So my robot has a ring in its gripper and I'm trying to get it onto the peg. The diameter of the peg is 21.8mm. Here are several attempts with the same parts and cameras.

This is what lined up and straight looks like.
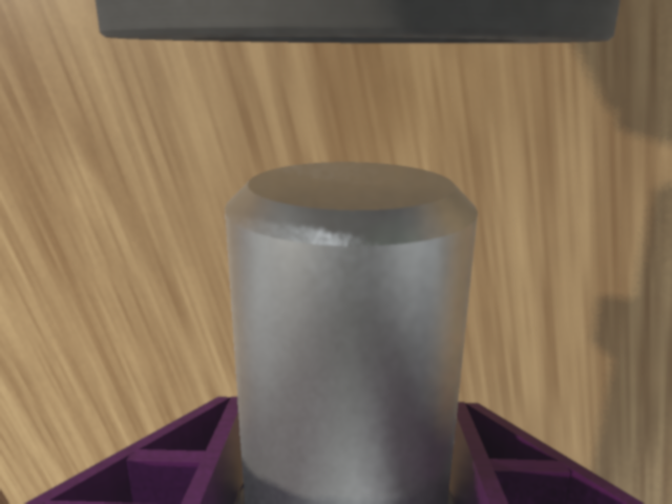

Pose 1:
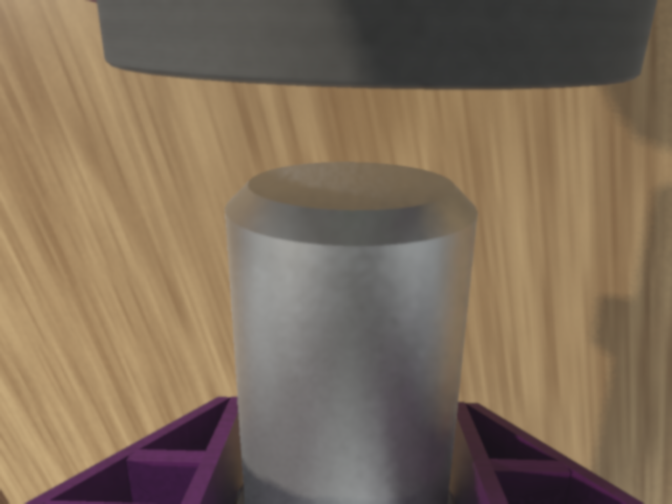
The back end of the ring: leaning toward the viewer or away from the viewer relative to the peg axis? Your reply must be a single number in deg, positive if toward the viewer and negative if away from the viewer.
2
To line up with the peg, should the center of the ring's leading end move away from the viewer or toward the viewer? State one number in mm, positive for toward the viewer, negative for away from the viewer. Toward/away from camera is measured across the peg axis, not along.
-2.2
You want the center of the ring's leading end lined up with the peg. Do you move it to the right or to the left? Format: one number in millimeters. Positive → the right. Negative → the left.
-1.1
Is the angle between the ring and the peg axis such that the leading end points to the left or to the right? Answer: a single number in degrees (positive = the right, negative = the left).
-1
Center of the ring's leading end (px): (366, 63)
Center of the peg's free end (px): (351, 181)
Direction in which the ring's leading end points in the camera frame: [-0.02, 0.92, 0.39]

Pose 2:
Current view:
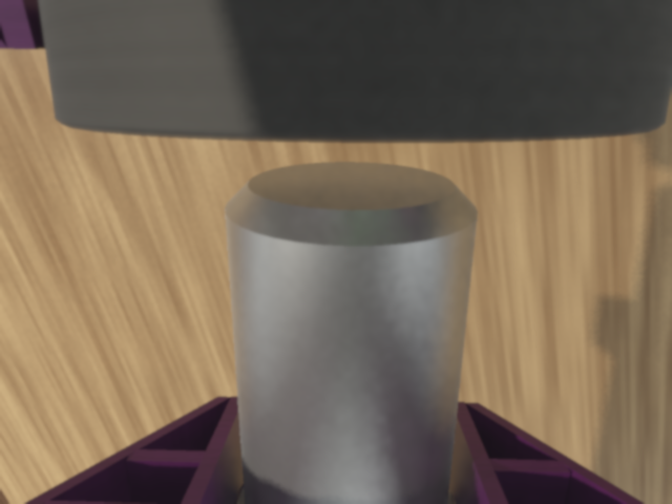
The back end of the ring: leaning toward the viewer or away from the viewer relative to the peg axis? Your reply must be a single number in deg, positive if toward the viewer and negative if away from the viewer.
-4
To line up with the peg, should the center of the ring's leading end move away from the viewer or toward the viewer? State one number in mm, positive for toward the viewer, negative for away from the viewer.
-7.5
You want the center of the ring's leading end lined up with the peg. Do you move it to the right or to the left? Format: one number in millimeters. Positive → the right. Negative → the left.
-0.2
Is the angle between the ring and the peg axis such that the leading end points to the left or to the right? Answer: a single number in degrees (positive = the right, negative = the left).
0
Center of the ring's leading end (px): (354, 118)
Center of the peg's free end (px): (351, 181)
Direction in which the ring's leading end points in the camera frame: [-0.01, 0.96, 0.29]
